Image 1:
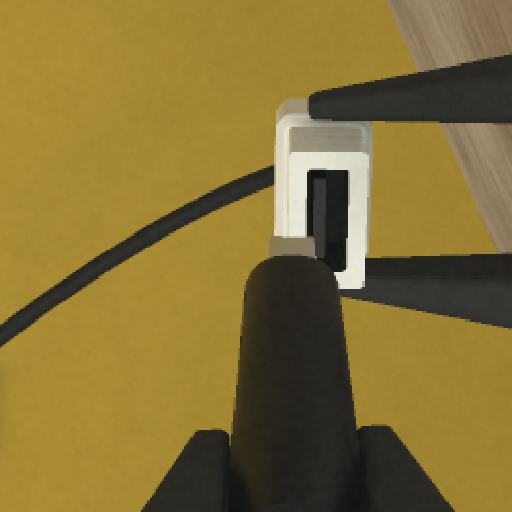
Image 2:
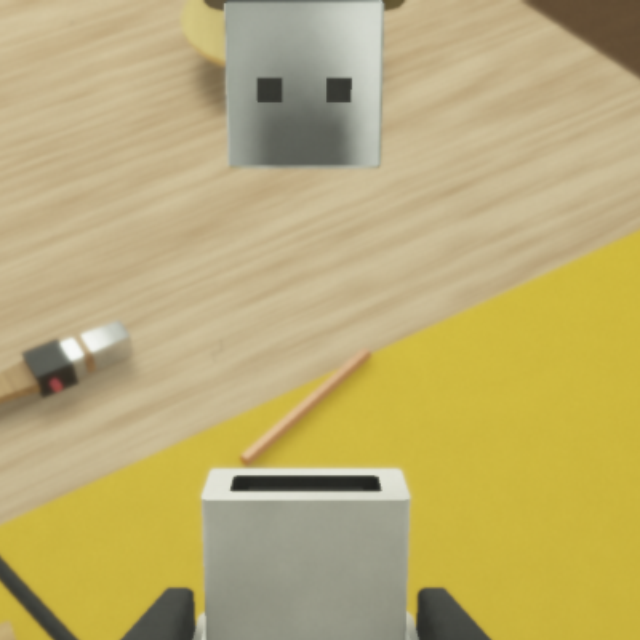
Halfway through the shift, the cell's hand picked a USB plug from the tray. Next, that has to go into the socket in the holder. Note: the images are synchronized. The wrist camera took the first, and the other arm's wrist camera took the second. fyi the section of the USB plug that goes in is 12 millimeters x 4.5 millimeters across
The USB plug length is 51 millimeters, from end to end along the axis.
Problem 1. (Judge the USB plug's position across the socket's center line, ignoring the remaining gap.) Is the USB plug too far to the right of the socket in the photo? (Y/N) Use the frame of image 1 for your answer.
N
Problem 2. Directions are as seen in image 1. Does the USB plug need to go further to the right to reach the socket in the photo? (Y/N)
Y
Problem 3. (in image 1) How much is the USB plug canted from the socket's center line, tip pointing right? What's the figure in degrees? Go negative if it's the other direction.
0
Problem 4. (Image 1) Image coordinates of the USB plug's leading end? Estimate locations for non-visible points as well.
[290, 294]
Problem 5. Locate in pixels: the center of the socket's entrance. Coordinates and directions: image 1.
[327, 221]
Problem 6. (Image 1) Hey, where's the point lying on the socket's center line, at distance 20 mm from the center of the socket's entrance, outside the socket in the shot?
[334, 277]
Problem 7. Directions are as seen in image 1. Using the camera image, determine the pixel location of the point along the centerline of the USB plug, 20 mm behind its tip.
[291, 375]
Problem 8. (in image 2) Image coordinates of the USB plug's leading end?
[304, 169]
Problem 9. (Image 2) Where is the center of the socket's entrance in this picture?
[305, 483]
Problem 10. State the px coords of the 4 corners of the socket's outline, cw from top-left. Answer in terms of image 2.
[233, 475], [378, 475], [382, 492], [229, 492]
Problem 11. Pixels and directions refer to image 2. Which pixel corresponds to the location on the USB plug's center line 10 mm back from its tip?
[304, 33]
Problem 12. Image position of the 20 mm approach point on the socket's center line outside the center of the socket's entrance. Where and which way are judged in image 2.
[305, 234]
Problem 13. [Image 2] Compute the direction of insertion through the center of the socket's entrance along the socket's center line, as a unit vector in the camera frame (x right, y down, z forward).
[0.00, 0.96, 0.29]
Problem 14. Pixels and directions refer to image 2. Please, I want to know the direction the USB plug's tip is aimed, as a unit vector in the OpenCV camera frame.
[0.00, 0.96, 0.29]
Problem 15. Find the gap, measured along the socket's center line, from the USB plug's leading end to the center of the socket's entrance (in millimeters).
24.9 mm
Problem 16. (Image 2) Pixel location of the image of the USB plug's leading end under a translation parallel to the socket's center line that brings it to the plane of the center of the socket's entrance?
[304, 468]
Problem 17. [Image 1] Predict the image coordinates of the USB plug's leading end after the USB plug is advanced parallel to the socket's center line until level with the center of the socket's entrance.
[288, 221]
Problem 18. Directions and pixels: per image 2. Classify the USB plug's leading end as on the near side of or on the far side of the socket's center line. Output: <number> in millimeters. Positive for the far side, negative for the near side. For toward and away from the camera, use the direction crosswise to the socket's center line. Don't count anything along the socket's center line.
4.5
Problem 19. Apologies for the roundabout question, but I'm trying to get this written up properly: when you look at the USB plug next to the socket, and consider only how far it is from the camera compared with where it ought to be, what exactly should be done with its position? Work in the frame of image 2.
Move it closer to the camera
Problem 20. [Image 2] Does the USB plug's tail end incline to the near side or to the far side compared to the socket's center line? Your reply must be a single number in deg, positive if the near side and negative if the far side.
0
